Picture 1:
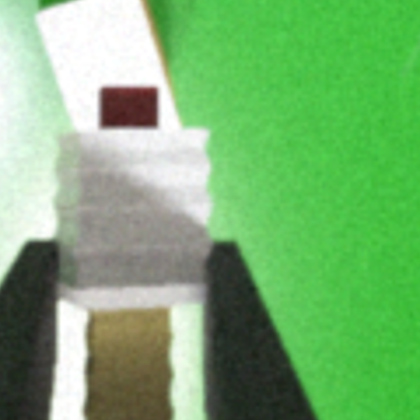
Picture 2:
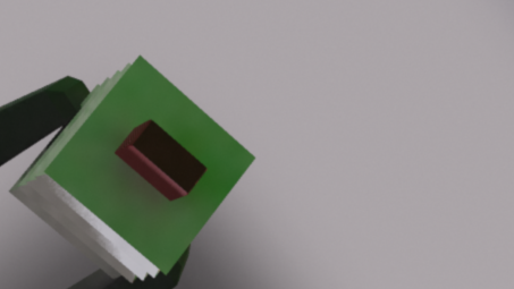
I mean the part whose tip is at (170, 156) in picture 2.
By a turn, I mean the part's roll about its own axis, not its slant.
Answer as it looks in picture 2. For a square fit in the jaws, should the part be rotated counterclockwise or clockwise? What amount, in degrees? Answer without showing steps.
clockwise, 16 deg

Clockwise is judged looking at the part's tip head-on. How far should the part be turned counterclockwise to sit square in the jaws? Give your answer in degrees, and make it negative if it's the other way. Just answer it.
-16

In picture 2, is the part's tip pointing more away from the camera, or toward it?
toward
